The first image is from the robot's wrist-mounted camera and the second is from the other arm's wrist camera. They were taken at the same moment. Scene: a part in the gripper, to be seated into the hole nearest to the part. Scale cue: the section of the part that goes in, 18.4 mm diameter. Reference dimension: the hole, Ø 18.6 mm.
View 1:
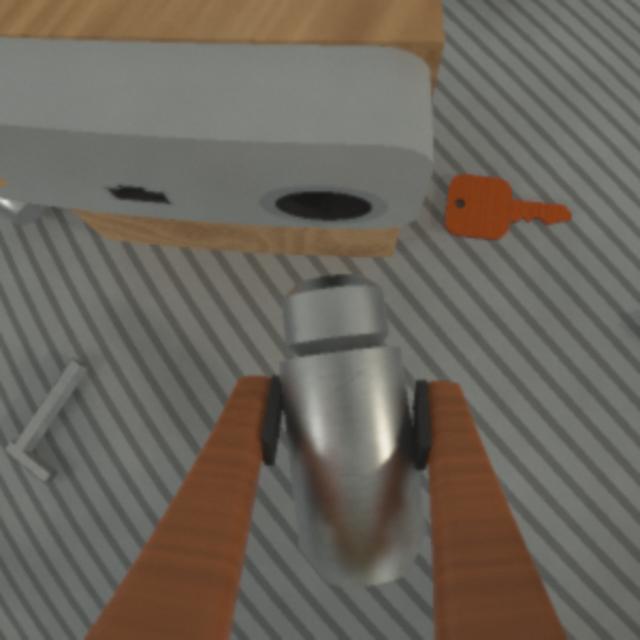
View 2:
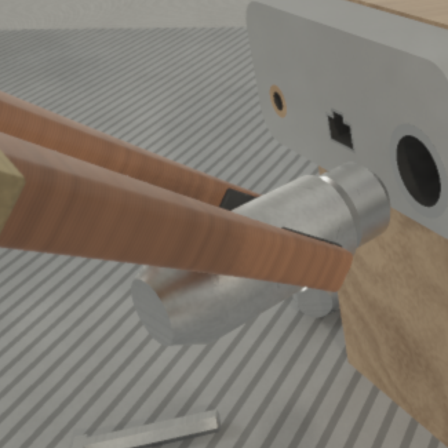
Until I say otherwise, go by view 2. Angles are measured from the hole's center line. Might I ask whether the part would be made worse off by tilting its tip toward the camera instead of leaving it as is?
No
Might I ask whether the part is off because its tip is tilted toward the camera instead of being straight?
No
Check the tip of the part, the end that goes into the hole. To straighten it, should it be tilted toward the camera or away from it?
Toward the camera
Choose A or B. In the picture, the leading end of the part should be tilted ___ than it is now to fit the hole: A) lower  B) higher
A
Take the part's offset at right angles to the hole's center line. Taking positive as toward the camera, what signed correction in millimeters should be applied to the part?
-1.7 mm
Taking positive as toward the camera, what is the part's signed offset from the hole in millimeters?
+1.7 mm
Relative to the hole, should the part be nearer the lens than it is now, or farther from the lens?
Farther
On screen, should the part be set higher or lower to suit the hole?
higher
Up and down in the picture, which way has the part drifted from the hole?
Down
